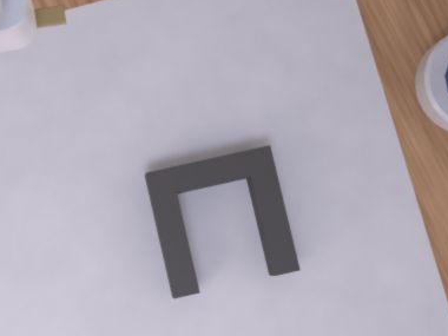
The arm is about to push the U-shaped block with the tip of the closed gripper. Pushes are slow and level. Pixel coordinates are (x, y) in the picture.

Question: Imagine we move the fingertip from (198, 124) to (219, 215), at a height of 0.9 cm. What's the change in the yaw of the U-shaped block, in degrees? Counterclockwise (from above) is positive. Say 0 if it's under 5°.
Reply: 0
